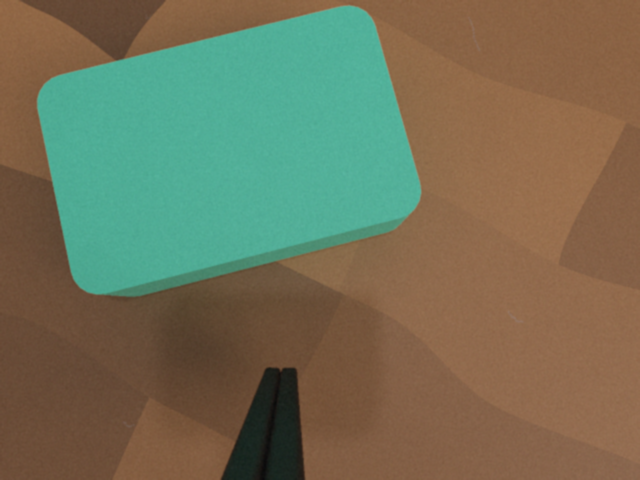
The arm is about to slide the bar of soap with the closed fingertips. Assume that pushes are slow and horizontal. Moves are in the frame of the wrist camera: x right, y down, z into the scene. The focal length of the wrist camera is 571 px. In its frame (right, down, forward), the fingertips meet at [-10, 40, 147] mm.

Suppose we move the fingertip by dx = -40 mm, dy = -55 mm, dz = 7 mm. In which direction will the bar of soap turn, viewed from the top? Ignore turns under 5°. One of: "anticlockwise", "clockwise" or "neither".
clockwise

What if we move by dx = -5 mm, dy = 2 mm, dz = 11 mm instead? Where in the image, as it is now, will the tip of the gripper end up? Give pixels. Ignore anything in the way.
[264, 389]

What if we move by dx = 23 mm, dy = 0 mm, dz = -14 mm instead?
[374, 410]

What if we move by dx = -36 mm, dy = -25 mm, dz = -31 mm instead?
[92, 313]

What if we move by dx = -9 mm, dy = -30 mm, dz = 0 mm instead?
[247, 278]
